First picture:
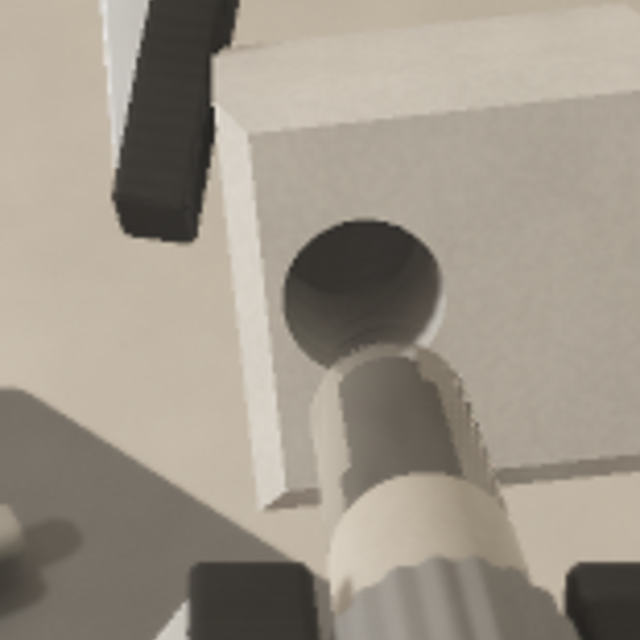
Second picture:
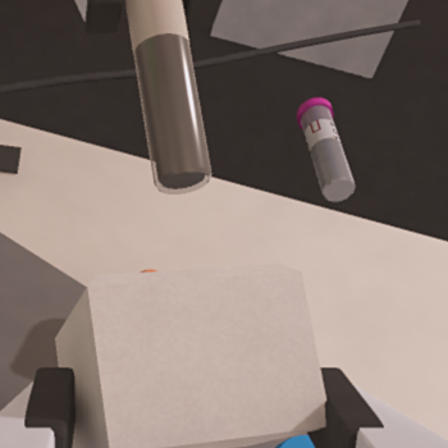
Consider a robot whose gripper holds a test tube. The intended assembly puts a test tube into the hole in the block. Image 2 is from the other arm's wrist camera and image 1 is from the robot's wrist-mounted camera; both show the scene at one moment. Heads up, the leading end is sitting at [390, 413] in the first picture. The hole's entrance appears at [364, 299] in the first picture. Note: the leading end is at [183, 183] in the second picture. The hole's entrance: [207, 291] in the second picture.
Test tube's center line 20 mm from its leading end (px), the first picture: [412, 512]
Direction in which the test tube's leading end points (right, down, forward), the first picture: [0.01, -0.33, 0.94]
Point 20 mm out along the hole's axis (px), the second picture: [190, 189]
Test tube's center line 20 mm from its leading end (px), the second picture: [167, 89]
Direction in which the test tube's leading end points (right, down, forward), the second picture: [0.13, 0.97, -0.20]
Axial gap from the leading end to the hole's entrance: 22 mm
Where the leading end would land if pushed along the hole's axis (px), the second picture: [202, 295]
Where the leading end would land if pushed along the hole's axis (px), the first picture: [369, 328]
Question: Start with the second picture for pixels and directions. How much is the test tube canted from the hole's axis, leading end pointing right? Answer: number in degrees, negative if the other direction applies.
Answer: 0
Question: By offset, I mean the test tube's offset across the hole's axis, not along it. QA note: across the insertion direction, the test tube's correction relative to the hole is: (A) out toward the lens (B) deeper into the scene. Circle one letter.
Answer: A
